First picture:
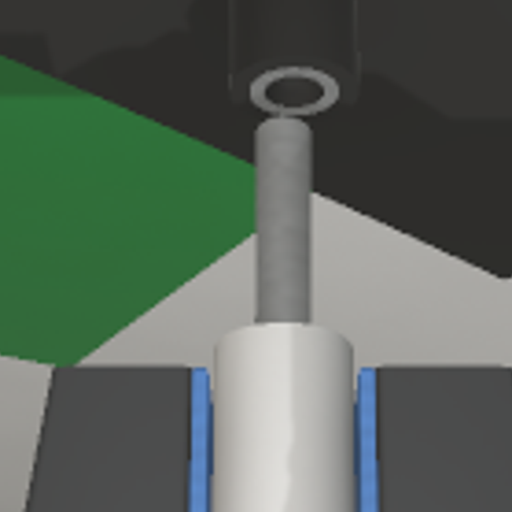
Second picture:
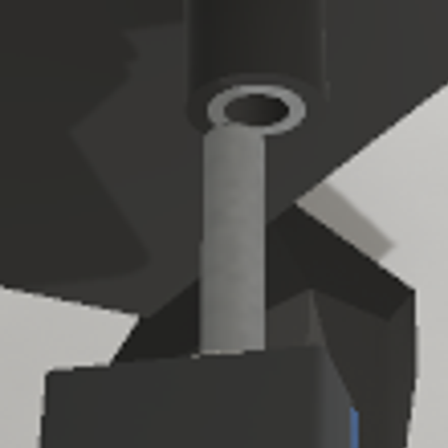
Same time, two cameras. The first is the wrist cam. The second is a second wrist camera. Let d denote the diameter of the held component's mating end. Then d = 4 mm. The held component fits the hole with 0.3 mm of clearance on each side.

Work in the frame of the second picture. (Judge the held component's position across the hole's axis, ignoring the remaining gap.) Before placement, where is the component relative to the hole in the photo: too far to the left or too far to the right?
It's too far to the left.

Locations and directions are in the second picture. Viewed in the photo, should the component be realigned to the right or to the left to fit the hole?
Right

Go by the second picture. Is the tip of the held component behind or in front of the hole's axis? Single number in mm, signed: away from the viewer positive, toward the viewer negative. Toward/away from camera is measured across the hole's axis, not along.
0

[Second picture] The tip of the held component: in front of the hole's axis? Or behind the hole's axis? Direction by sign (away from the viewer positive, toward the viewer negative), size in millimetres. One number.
0

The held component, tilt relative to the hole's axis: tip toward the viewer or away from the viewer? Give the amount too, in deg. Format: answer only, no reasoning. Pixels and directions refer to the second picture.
0 degrees
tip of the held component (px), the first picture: (283, 124)
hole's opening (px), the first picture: (294, 91)
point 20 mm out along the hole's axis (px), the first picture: (296, 341)
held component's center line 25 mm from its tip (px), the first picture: (283, 446)
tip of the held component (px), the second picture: (233, 132)
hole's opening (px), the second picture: (256, 110)
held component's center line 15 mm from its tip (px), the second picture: (233, 336)
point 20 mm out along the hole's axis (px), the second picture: (260, 383)
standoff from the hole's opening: 2 mm
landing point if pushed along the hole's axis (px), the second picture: (233, 107)
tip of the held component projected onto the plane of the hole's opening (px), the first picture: (283, 101)

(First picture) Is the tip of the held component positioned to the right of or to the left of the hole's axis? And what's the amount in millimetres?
left, 1 mm

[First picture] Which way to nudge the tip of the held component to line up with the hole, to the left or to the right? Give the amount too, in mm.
right, 1 mm
